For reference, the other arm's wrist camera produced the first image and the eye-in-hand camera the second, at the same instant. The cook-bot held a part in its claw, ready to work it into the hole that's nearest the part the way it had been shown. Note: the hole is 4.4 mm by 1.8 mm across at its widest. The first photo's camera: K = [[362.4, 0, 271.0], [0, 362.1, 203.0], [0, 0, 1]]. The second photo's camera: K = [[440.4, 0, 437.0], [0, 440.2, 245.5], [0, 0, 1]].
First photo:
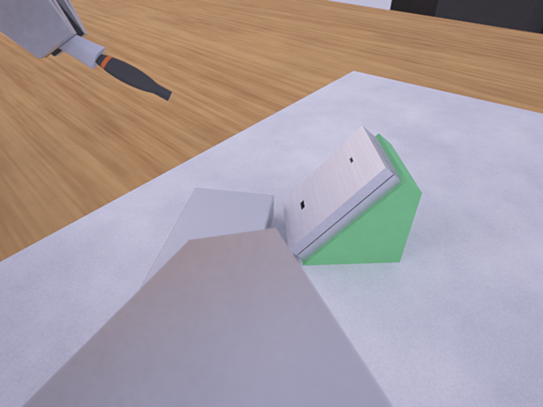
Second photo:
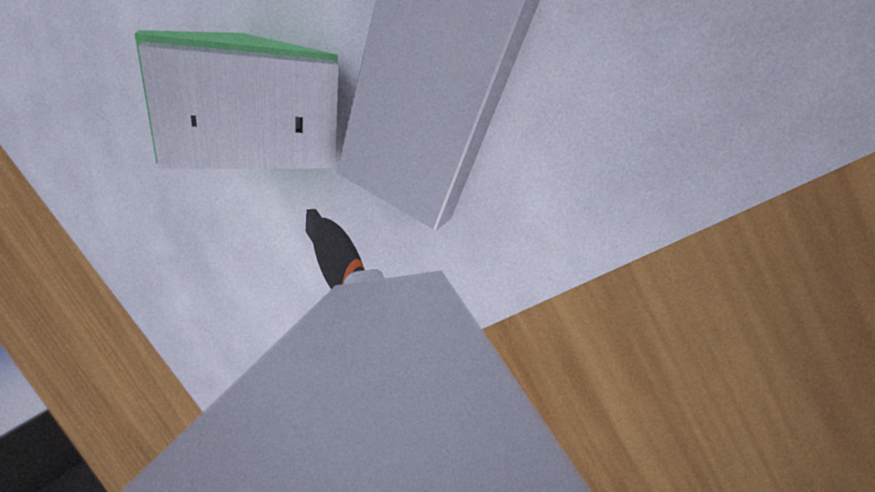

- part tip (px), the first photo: (170, 96)
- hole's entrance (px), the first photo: (302, 204)
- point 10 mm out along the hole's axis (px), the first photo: (283, 192)
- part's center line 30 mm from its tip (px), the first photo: (72, 44)
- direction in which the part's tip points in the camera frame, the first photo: [0.85, 0.40, 0.35]
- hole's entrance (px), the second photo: (299, 124)
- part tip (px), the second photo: (310, 219)
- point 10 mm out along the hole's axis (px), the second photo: (304, 135)
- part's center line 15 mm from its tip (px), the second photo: (341, 266)
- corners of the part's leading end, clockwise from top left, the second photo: (306, 208), (315, 208), (314, 230), (304, 230)
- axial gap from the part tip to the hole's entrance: 64.6 mm
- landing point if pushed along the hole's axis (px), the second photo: (271, 117)
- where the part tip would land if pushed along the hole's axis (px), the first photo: (315, 196)

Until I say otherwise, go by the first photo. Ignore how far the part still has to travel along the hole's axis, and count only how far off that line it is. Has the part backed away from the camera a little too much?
No

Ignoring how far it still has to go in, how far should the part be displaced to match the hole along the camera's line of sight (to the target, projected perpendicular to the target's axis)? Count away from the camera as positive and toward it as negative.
+4.8 mm

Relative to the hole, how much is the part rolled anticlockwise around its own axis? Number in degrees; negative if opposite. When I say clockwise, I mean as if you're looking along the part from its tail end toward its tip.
-3

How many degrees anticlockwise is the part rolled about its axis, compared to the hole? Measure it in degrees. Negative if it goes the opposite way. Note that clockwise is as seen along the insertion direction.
-3

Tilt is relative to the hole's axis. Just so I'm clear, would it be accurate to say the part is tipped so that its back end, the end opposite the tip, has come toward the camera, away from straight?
No

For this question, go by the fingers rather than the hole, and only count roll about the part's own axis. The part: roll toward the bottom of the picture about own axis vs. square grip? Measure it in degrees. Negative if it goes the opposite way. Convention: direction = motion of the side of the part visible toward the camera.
+19

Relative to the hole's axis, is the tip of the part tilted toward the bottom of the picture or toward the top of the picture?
up

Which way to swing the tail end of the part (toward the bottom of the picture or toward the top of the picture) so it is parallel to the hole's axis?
up

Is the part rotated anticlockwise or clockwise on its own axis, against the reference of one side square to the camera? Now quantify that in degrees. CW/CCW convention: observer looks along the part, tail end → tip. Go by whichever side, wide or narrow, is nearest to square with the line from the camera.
Hard to tell from this view: probably between 35 degrees clockwise and 1 degree anticlockwise. I'd look again from closer, or from another side.

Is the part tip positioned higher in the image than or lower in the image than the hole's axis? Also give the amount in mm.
higher, 5.9 mm

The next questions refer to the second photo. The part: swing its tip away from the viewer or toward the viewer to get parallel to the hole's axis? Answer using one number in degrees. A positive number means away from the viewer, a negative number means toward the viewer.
+4

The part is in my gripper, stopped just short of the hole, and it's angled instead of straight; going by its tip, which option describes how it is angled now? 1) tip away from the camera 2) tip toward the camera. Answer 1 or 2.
2

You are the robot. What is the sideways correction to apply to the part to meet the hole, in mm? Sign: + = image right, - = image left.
+6.1 mm

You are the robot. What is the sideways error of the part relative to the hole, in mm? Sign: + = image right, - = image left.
-6.1 mm
